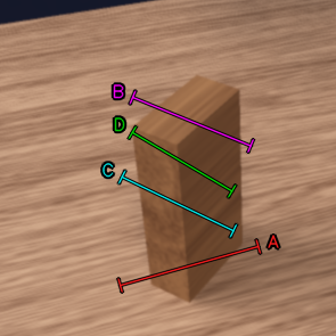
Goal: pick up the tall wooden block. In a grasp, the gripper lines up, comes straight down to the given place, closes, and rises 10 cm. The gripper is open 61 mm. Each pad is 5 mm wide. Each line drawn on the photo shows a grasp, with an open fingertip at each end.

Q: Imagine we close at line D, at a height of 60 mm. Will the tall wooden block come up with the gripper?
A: Yes
